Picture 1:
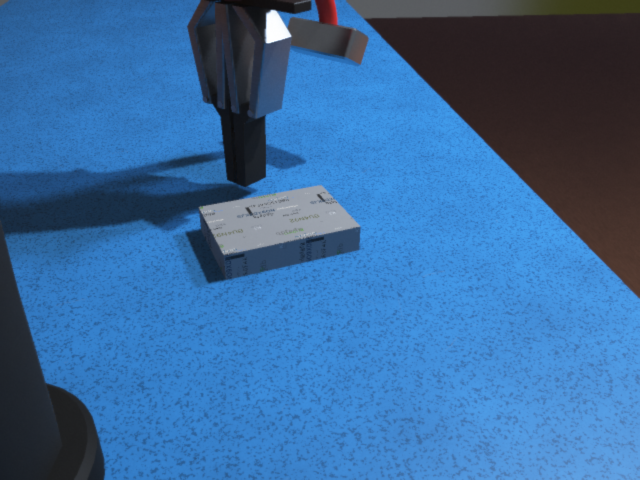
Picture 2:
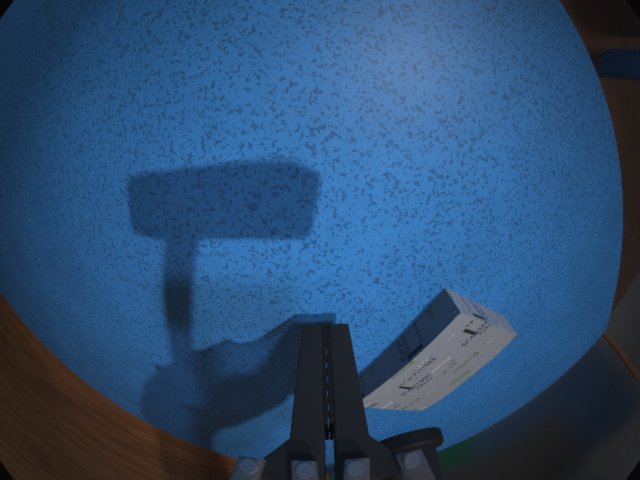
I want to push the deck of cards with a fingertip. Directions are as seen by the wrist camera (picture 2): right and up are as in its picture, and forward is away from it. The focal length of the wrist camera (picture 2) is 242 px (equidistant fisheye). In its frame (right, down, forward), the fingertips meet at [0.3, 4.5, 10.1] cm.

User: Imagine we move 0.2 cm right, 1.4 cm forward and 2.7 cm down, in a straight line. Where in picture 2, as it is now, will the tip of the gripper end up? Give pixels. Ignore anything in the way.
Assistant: [327, 375]

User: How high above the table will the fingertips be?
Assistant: 1.1 cm

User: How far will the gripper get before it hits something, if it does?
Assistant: All the way
